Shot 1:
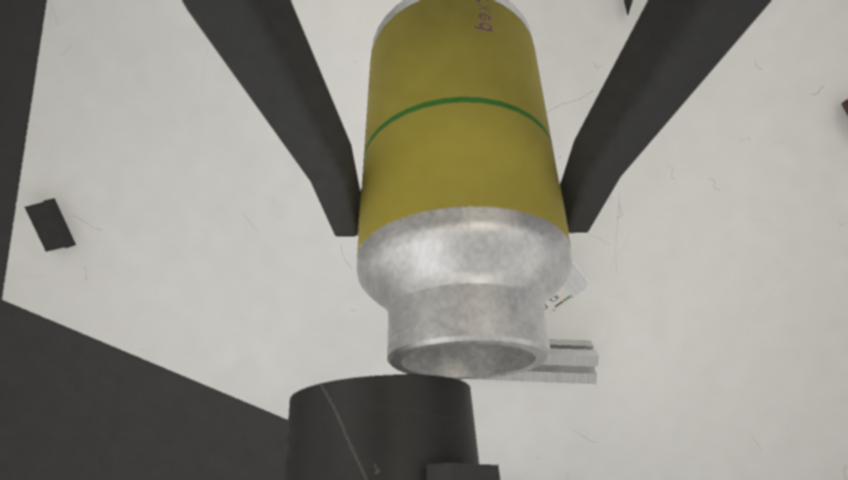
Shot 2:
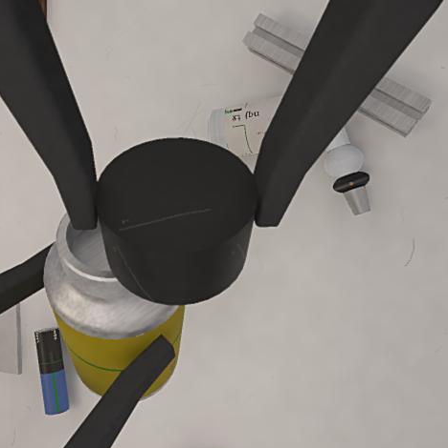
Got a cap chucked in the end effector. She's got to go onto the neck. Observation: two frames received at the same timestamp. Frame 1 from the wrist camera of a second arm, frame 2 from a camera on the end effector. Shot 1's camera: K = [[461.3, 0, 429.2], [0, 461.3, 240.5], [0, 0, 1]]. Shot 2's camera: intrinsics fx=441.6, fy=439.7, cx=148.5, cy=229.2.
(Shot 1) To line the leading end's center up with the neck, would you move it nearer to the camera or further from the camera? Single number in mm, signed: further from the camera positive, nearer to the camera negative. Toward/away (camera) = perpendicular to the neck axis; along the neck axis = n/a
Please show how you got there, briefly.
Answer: Shot 1: leading end at (382, 395), neck at (468, 362)
Shot 2: leading end at (175, 245), neck at (112, 231)
Let g be the gap along the axis, d the offset away from shot 1's camera, and s the offset to the right in shot 1
s ≈ -19.1 mm
In shot 1 it looks 6.5 mm out along the axis: 0.97 g + 0.23 d + 0.02 s = 6.5
In shot 2 it looks 17.7 mm across the axis (right is positive): 0.84 d - 0.55 s = 17.7
Solving: g = 5.1 mm, d = 8.6 mm
Answer: -8.6

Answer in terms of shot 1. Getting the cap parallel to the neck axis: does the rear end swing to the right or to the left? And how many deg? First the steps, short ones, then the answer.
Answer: Leading end at (382, 395)
10 mm back along its center line: (383, 442)
If it were straight, that would be at (380, 443)
The difference has a component of 2.9 px to the right
At about 4.61 px/mm, that's 2.9 / 4.61 = 0.6 mm
Its rear end leans asin(0.6 / 10) = 3° that way, so its leading end points to the left
Answer: left, 3 degrees

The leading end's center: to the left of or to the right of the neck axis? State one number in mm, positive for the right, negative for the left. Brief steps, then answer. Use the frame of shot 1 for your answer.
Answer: Leading end at (382, 395), neck at (468, 362)
Gap along the axis ≈ 5.0 mm
Pushed straight on, it lands at (382, 372)
Its miss has a component of 85.2 px to the left
Scale that way ≈ 4.45 px/mm
Offset = 85.2 / 4.45 = 19.1 mm
Answer: -19.1
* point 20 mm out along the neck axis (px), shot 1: (473, 465)
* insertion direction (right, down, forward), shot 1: [-0.01, -0.88, 0.48]
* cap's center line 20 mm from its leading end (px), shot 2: (175, 197)
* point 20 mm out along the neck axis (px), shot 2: (107, 188)
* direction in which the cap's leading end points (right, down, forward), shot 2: [0.05, 0.64, 0.77]
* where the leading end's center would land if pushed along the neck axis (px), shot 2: (175, 254)
